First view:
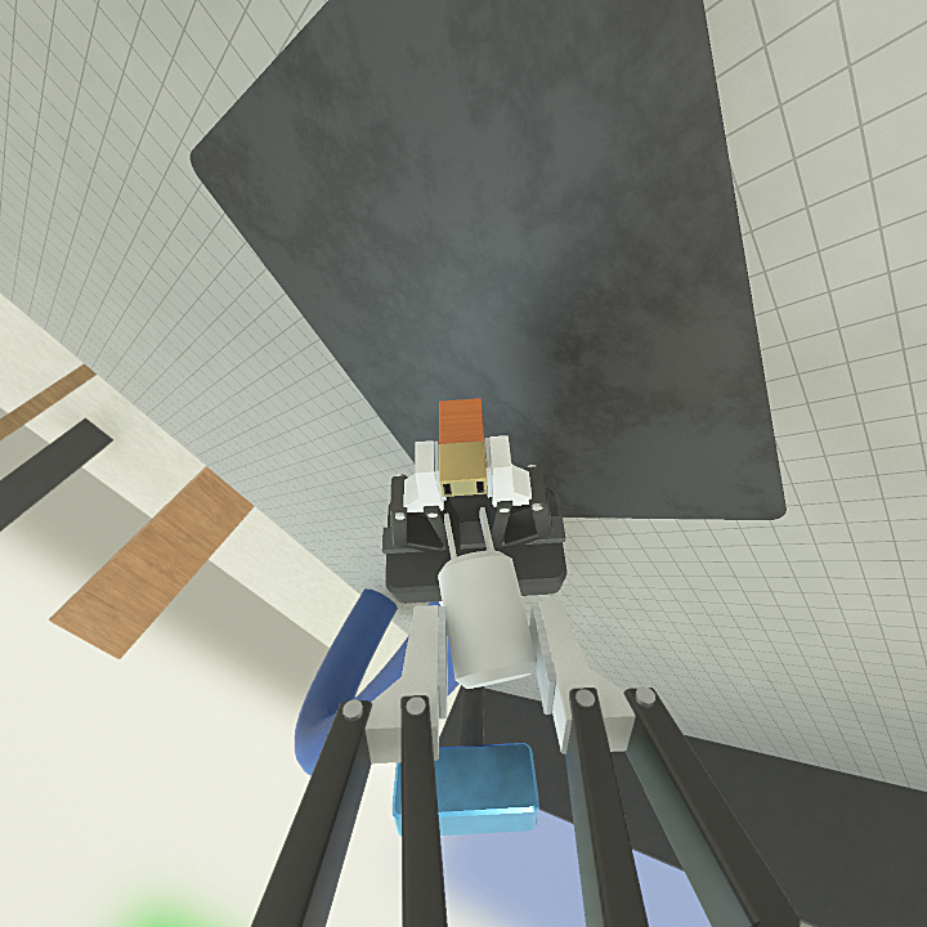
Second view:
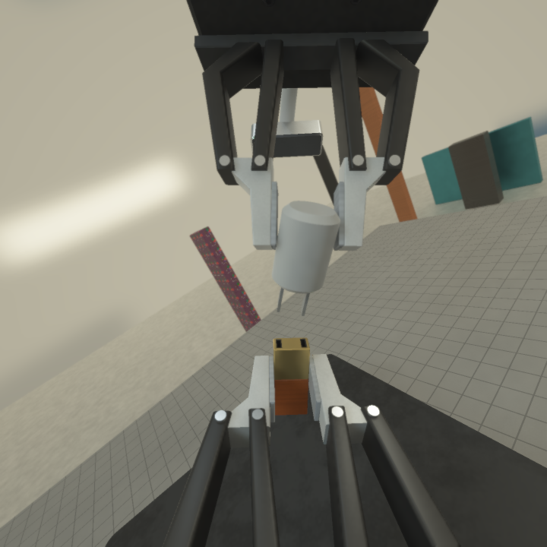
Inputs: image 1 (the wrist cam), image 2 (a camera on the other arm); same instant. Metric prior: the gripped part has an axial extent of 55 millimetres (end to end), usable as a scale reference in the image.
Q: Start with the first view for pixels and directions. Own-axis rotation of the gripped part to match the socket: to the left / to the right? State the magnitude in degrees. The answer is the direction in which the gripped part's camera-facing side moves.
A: Left, 4.5 degrees

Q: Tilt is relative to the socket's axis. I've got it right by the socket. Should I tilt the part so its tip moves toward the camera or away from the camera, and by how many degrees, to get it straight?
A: Tip away from the camera, 9.2°

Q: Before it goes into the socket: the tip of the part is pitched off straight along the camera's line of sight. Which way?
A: Toward the lens

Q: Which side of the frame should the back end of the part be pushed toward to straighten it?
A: Left

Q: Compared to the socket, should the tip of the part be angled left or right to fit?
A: Right.

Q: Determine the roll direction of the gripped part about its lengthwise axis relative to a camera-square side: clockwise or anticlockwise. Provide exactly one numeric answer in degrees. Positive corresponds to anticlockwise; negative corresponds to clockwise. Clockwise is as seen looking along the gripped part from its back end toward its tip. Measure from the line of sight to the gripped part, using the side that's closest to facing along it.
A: -6.0

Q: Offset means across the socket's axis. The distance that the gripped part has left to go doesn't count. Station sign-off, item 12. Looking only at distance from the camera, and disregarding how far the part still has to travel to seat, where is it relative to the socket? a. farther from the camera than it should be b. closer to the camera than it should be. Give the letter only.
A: b

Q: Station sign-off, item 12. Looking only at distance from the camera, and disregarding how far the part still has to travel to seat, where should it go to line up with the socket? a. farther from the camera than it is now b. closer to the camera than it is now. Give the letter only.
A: a
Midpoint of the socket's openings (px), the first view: [463, 488]
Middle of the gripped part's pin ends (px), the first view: [464, 513]
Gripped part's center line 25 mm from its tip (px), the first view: [478, 583]
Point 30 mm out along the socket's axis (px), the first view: [466, 560]
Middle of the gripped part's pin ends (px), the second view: [290, 310]
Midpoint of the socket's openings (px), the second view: [291, 343]
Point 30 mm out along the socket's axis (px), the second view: [292, 289]
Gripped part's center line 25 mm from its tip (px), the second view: [299, 268]
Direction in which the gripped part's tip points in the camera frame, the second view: [-0.15, 0.86, 0.49]
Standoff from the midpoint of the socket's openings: 15.2 mm
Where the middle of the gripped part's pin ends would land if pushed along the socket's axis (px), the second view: [290, 336]
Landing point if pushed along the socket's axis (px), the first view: [462, 478]

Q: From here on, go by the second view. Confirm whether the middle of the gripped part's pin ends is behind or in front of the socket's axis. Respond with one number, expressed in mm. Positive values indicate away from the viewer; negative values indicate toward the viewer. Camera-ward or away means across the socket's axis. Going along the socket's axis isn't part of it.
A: +6.6

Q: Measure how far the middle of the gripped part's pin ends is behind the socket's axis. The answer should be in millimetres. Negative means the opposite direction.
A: +6.6
